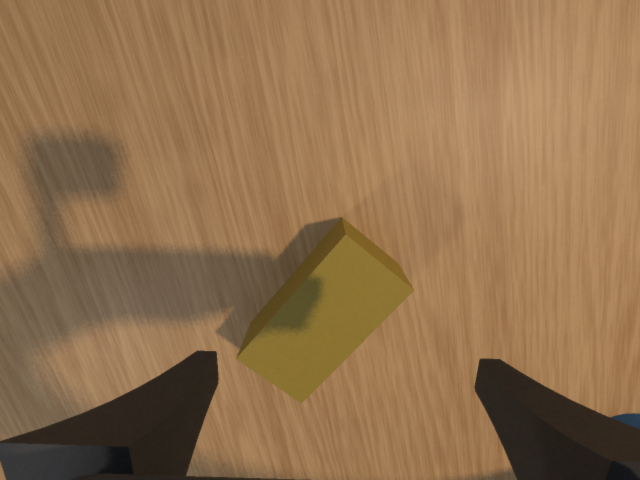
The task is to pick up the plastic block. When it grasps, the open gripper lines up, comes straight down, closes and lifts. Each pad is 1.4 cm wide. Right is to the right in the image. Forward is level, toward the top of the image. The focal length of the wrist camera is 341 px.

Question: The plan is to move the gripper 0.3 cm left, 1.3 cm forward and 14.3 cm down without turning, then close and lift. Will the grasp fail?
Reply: Yes.

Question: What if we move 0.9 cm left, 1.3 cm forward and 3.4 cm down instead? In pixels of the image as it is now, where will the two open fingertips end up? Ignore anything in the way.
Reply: (217, 292) and (426, 297)

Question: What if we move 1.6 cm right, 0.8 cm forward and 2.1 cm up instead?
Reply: (249, 388) and (566, 397)

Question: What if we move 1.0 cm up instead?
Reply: (208, 385) and (490, 393)

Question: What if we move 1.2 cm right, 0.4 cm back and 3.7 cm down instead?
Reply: (268, 322) and (467, 327)
